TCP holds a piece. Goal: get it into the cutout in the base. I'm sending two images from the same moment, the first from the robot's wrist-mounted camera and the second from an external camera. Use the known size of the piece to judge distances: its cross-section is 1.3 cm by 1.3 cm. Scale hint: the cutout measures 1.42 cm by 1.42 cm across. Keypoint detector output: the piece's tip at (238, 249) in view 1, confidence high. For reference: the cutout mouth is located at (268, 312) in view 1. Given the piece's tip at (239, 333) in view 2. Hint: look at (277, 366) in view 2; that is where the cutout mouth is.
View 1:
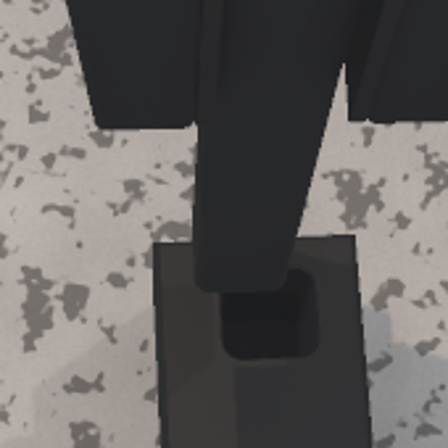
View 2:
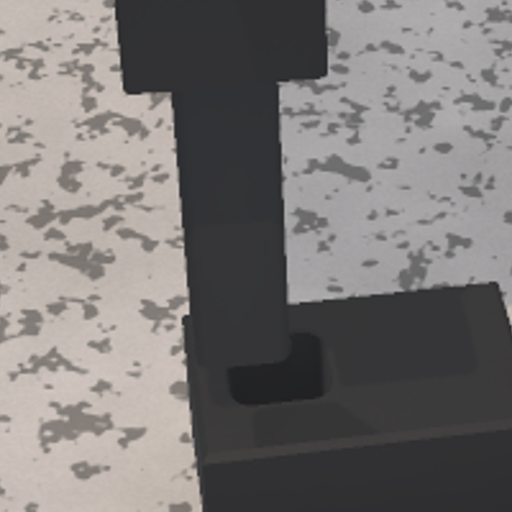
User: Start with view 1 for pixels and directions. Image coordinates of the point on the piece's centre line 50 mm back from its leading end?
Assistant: (270, 46)

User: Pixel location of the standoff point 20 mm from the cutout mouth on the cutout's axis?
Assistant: (282, 258)

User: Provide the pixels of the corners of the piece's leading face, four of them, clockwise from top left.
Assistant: (191, 207), (282, 205), (286, 291), (194, 293)

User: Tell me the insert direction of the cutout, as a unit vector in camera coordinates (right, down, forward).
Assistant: [0.00, 0.21, 0.98]

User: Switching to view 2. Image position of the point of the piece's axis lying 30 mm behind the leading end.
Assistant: (228, 160)

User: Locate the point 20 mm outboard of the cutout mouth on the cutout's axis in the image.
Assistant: (271, 259)

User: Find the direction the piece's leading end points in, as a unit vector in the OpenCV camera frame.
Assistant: [0.00, 0.74, 0.67]

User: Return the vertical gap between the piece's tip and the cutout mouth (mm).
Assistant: 12 mm

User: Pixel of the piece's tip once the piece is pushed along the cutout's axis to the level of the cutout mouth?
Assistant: (243, 394)

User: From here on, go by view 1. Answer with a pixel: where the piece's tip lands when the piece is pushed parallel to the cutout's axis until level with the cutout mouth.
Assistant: (233, 280)

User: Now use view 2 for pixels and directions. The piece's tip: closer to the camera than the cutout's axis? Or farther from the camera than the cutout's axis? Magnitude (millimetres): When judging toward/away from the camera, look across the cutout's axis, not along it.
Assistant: Closer, 5 mm

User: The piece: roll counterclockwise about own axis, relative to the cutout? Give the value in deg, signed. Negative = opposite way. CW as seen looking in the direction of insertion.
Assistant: -1

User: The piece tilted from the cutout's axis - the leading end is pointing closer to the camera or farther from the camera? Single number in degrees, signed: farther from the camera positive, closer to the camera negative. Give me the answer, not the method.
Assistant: 0

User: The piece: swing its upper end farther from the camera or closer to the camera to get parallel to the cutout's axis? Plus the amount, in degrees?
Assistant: 0°

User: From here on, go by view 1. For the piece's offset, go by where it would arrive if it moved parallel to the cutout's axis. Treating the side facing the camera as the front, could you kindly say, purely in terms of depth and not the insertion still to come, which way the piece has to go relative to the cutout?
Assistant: Toward the front

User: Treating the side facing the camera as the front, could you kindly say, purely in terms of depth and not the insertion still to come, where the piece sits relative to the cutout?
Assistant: Behind it
